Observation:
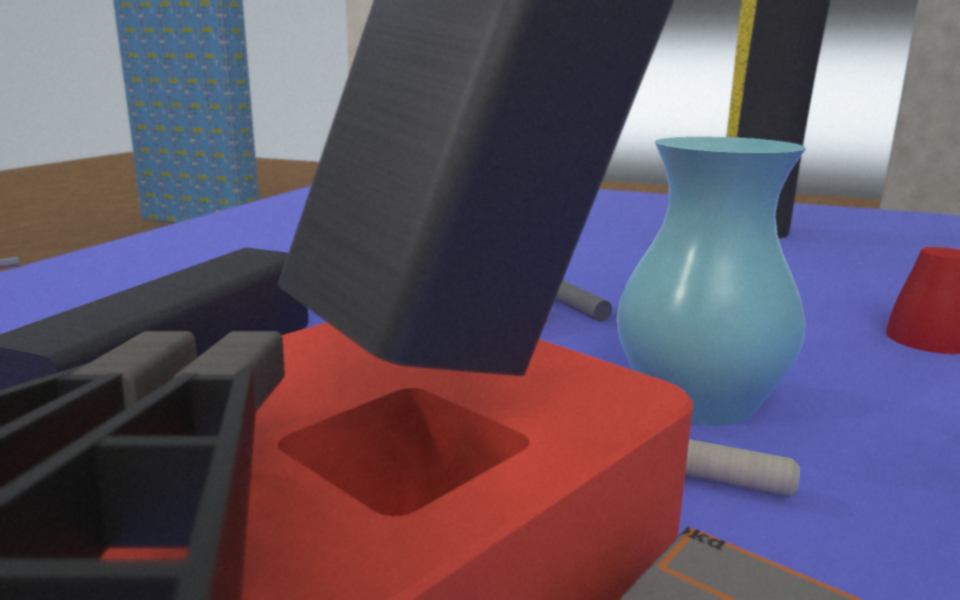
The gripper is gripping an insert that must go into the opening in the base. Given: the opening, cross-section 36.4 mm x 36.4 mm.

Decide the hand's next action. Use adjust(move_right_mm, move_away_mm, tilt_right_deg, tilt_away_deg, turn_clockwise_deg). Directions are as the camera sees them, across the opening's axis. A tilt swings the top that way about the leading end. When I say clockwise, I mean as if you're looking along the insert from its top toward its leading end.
adjust(-0.2, 1.1, -21, -6, -4)
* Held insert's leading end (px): x=403, y=329
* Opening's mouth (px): x=404, y=441
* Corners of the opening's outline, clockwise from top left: x=268, y=442, x=412, y=384, x=539, y=441, x=393, y=523
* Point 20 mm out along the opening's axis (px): x=402, y=343
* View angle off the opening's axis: 60.8 degrees
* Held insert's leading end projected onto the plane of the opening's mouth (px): x=405, y=444
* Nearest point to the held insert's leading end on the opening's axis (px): x=402, y=326
